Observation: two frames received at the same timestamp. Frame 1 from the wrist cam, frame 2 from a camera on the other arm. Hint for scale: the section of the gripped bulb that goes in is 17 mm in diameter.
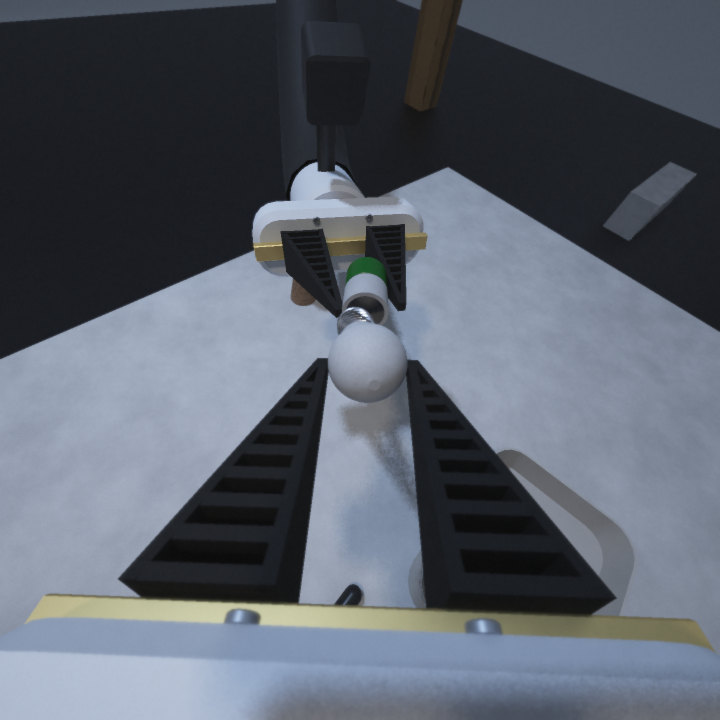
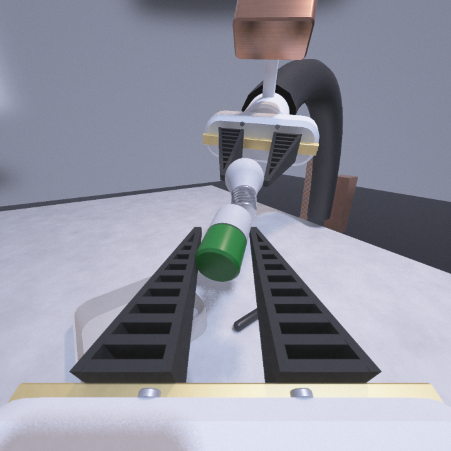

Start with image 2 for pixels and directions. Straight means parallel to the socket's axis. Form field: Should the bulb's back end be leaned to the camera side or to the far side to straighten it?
The back end should be leaned 10° to the far side.
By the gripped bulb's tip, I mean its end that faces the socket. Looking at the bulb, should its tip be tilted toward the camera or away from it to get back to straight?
toward
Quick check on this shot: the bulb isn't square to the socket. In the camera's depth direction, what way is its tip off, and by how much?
Away from the camera, 10°
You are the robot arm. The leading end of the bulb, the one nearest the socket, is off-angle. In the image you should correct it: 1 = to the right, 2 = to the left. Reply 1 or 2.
2
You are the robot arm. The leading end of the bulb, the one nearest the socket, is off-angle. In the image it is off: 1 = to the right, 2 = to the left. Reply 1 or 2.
1
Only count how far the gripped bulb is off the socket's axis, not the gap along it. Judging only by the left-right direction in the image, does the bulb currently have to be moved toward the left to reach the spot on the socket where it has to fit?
Yes
